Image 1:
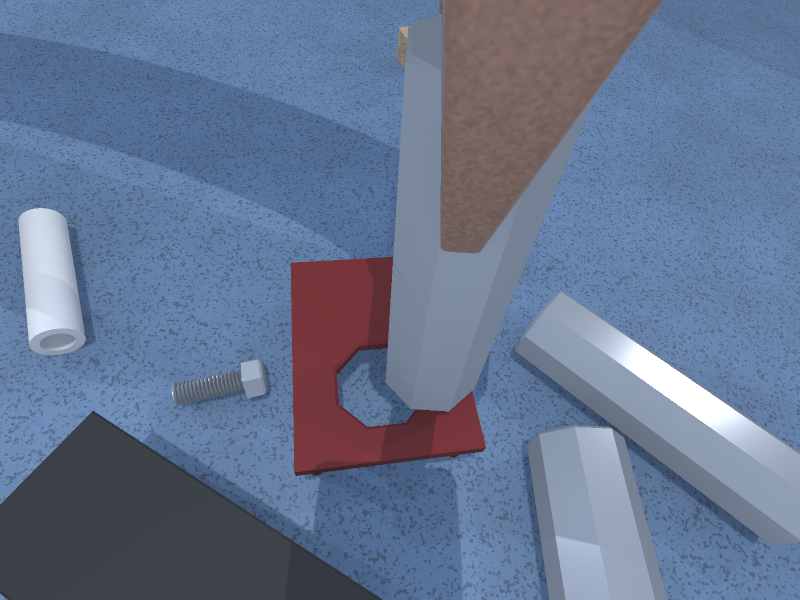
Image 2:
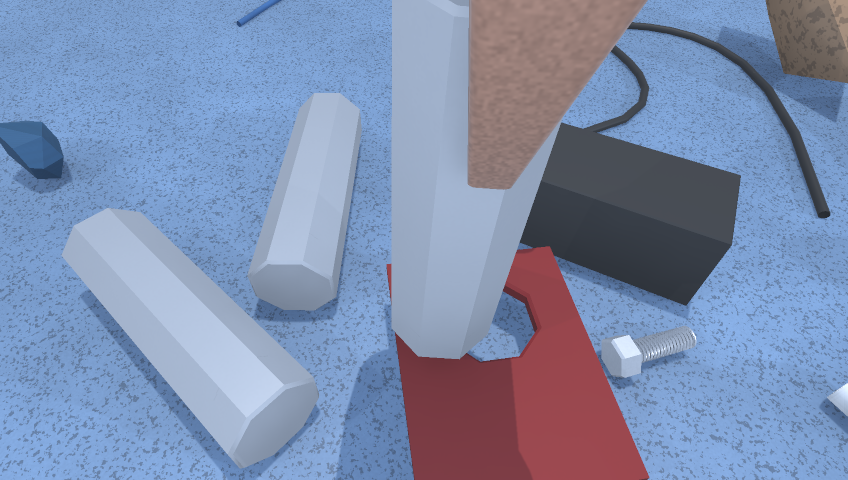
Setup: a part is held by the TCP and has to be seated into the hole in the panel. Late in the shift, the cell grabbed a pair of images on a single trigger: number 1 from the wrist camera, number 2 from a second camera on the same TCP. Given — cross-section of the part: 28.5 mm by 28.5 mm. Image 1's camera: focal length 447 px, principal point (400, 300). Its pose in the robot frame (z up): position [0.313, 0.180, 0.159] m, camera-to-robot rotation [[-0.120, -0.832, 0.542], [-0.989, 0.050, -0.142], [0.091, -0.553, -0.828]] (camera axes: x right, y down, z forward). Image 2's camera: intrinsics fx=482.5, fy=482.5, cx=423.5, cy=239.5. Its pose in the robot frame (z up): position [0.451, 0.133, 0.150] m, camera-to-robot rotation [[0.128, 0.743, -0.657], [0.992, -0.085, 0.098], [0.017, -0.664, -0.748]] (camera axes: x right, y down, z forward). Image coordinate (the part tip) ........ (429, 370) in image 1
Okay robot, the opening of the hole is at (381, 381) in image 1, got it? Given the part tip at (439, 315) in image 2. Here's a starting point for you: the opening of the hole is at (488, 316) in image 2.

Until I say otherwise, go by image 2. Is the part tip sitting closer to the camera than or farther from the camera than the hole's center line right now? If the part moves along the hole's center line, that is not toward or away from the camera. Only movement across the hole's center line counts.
closer

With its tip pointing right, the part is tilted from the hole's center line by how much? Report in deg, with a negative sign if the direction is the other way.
-3

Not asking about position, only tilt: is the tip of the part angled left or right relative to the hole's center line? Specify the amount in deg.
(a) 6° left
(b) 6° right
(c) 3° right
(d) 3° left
d

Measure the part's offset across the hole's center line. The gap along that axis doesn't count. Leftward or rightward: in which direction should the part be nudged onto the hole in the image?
Rightward

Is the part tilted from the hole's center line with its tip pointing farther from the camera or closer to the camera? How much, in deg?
3° farther
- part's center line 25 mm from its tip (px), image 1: (439, 328)
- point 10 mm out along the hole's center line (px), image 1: (383, 368)
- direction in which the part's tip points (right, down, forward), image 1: [-0.05, 0.61, 0.79]
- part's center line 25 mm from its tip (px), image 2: (447, 269)
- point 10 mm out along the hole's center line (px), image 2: (492, 298)
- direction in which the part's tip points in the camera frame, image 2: [-0.05, 0.61, 0.79]
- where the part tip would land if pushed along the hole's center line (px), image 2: (439, 322)
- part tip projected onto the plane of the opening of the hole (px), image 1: (427, 376)
